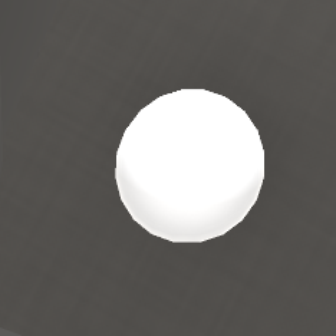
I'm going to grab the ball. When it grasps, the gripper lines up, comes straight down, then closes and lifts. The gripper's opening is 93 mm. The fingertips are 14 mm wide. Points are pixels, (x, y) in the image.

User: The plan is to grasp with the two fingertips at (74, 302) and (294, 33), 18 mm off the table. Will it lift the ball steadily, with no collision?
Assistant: Yes
